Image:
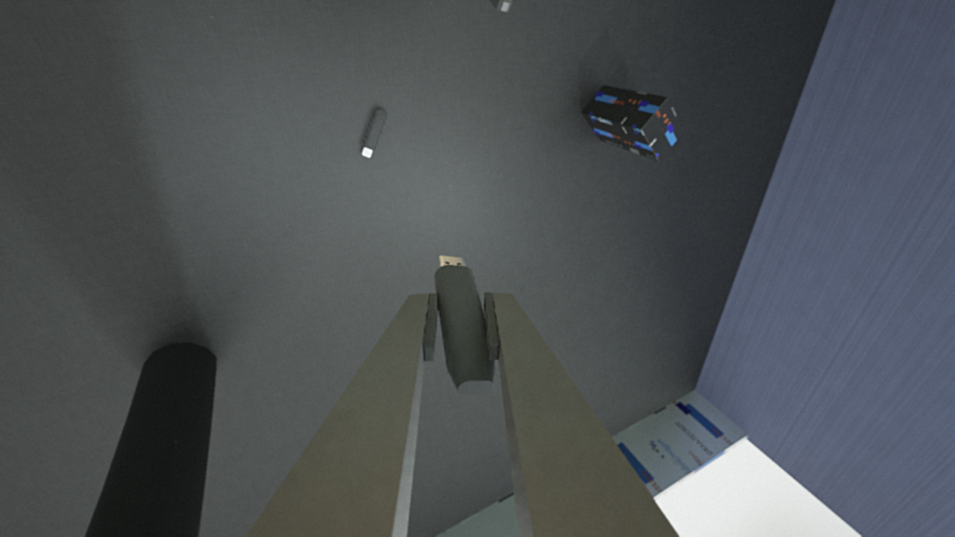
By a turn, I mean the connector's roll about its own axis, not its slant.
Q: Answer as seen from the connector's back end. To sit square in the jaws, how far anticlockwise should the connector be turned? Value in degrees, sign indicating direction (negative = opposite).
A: 15.7

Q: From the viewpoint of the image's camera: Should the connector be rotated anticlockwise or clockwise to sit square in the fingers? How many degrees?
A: 15.7° anticlockwise

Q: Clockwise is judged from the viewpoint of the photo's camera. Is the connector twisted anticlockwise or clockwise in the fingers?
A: Clockwise

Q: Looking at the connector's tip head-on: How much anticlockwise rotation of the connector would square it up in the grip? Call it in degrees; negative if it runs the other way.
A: -15.7
